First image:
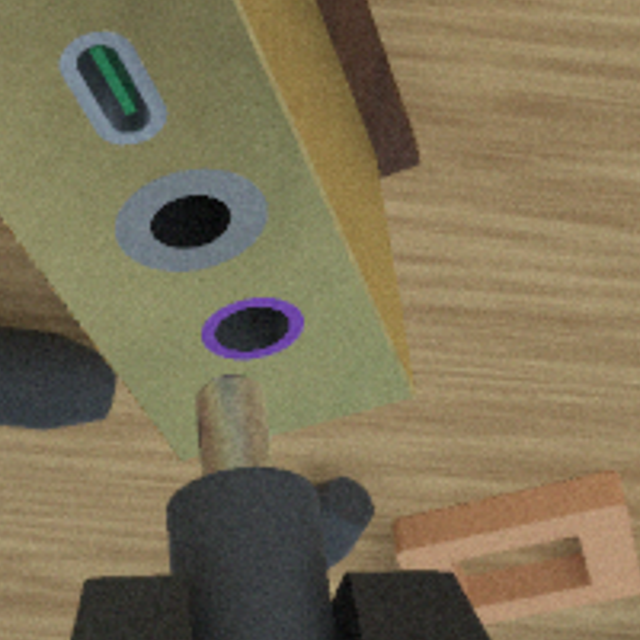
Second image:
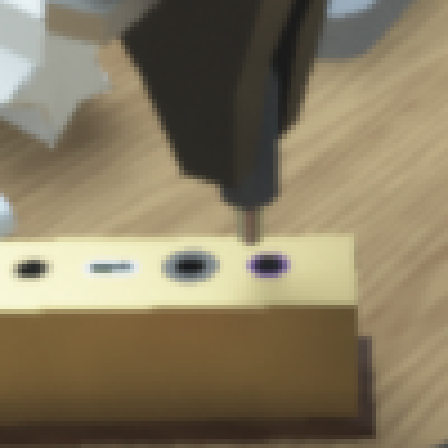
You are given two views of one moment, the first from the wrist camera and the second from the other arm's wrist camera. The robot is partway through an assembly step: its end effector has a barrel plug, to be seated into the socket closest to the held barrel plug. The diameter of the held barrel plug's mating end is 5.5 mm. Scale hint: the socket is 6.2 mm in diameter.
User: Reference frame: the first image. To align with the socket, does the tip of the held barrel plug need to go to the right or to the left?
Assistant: Right

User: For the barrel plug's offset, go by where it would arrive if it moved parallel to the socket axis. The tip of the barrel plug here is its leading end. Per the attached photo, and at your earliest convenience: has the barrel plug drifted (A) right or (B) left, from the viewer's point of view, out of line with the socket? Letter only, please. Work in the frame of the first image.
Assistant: B

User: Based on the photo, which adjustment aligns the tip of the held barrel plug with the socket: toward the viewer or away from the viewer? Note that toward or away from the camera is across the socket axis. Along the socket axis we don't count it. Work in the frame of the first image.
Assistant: Away

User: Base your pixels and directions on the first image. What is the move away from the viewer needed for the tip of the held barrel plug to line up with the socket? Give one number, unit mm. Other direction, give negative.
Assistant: +2
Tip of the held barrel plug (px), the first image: (228, 388)
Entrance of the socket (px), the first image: (252, 329)
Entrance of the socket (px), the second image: (268, 265)
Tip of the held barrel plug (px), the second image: (251, 240)
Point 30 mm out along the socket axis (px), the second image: (263, 133)
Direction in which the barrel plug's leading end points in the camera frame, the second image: [-0.02, 0.79, 0.61]
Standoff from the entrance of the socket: 7 mm
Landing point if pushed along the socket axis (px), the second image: (253, 270)
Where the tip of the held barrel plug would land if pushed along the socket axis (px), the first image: (220, 316)
